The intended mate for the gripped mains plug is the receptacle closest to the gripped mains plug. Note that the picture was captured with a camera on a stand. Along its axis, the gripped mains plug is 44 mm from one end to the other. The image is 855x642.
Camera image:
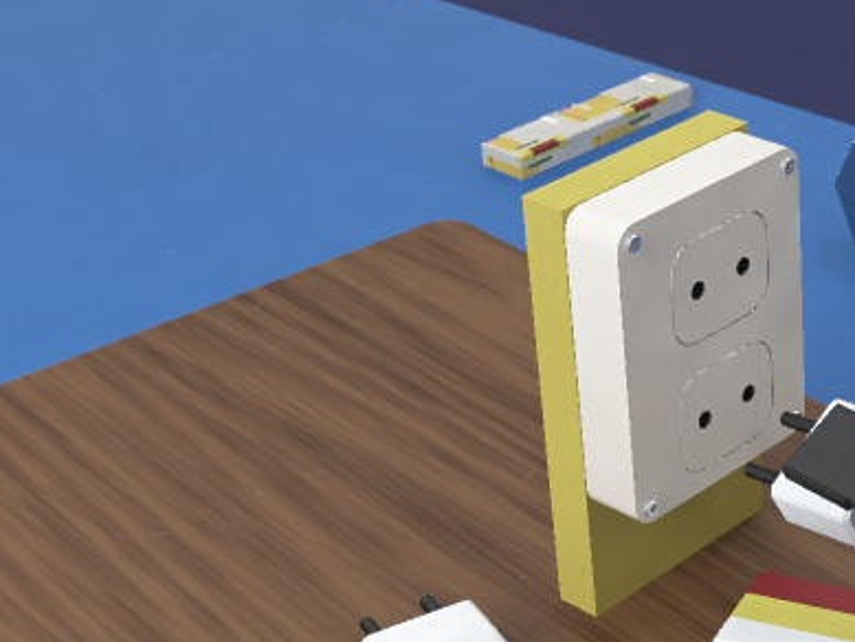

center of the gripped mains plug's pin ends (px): x=765, y=443
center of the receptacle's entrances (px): x=726, y=406
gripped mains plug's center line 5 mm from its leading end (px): x=779, y=447
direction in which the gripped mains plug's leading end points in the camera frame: [-0.76, -0.24, 0.60]
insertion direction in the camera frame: [-0.76, -0.30, 0.57]
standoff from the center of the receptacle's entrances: 21.7 mm
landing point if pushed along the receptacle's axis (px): x=709, y=419
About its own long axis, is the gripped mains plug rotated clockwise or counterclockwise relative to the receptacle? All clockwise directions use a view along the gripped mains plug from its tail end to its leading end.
counterclockwise
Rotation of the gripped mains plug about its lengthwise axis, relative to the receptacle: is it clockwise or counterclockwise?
counterclockwise
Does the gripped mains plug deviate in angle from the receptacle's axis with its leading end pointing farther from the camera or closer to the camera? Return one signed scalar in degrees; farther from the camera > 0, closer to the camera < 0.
2
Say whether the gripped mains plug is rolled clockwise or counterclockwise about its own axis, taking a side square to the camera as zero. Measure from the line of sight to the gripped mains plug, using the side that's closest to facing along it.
clockwise
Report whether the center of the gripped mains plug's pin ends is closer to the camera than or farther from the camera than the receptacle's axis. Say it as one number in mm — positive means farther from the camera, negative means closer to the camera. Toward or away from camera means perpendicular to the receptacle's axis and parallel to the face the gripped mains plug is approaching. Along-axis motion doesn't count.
-5.3
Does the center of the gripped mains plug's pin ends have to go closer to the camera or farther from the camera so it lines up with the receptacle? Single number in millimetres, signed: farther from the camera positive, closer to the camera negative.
5.3
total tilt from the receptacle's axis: 4°
